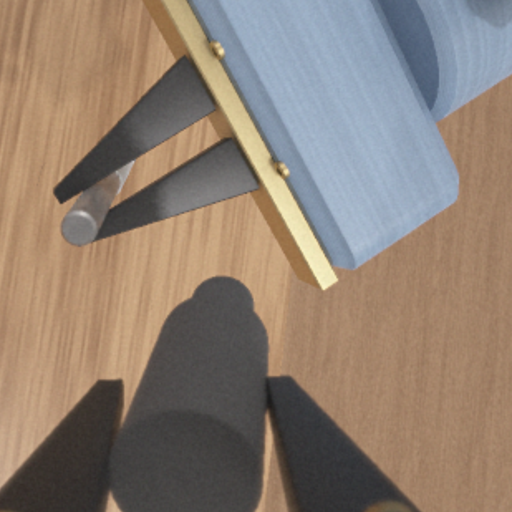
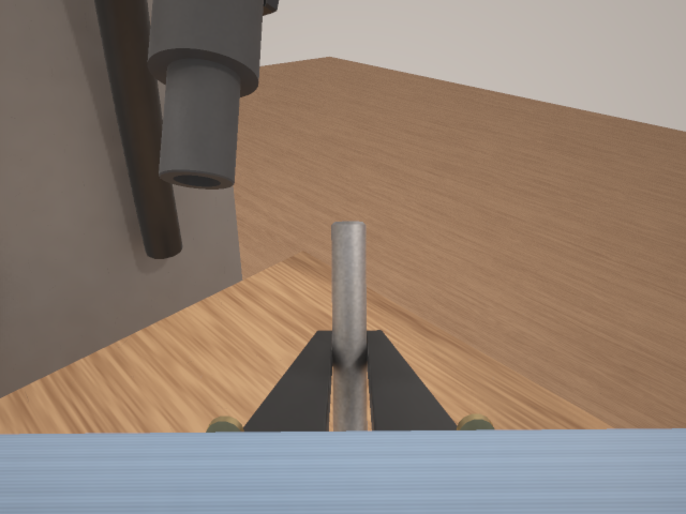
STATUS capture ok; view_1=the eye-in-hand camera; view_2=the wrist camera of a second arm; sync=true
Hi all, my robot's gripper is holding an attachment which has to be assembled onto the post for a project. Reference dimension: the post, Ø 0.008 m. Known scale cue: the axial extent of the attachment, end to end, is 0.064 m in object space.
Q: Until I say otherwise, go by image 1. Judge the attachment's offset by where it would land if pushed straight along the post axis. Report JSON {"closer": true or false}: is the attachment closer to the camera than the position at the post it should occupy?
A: {"closer": false}
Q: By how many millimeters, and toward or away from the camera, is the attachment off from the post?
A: 9.1 mm away from the camera.
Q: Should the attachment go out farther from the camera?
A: No
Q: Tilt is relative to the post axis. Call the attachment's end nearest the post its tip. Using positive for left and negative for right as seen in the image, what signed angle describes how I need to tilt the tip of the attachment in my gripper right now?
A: 6.6°
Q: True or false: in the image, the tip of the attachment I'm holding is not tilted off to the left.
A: True
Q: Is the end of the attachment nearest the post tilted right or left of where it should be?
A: right
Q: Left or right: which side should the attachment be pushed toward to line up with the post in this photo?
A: left
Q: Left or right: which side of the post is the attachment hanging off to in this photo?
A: right
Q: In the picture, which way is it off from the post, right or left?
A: right
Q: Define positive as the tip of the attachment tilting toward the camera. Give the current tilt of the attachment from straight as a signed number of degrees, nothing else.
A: 2.4
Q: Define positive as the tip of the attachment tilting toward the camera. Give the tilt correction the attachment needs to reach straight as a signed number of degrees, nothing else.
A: -2.4
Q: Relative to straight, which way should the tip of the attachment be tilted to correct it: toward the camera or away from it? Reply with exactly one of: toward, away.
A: away
